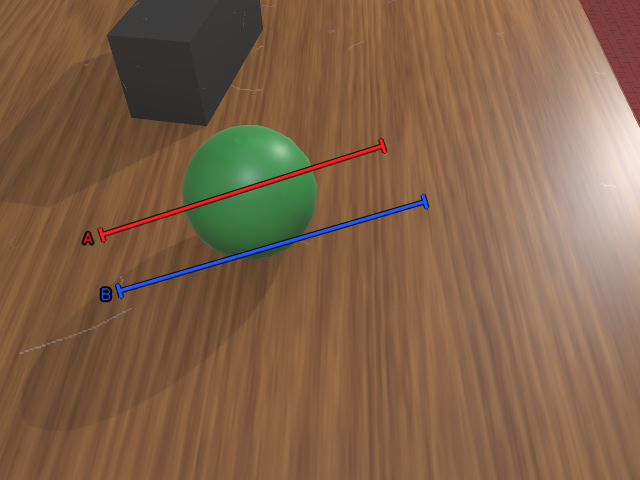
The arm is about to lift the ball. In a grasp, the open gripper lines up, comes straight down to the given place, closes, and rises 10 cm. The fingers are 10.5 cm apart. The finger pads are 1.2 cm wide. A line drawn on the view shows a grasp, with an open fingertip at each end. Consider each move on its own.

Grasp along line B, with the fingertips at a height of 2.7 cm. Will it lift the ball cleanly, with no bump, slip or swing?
No

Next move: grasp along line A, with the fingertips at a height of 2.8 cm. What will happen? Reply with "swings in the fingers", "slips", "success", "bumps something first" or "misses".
success
